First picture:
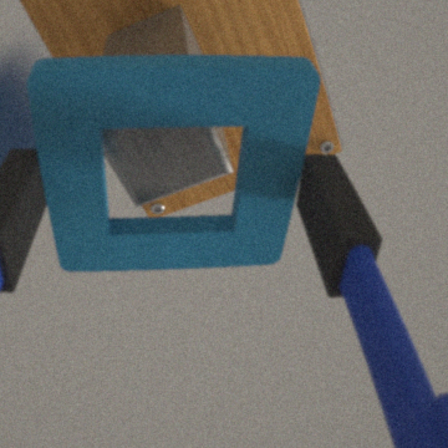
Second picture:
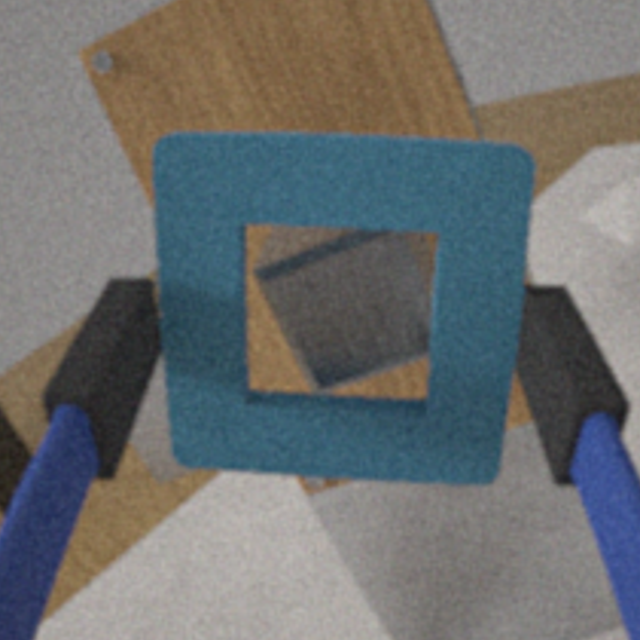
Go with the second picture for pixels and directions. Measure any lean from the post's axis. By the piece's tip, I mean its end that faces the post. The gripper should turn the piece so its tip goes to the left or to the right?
So the tip goes to the left.
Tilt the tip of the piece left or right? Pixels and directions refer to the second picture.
Left
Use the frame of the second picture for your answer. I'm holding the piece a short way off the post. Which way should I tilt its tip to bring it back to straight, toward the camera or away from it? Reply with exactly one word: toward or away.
toward
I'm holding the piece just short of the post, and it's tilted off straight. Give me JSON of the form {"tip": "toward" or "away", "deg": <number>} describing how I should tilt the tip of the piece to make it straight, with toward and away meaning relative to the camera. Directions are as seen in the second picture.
{"tip": "toward", "deg": 3}
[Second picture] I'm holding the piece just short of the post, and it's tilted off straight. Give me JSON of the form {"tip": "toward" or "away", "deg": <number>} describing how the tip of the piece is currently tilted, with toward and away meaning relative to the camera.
{"tip": "away", "deg": 3}
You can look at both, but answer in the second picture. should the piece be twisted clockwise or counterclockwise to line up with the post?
counterclockwise
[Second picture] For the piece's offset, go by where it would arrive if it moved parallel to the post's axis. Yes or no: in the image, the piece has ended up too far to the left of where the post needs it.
Yes
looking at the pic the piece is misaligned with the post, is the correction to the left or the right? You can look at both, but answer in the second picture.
to the right
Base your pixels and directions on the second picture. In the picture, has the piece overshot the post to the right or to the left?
It has overshot to the left.
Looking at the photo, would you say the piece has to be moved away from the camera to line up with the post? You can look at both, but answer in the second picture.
Yes
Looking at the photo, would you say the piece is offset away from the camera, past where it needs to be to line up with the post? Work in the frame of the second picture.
No
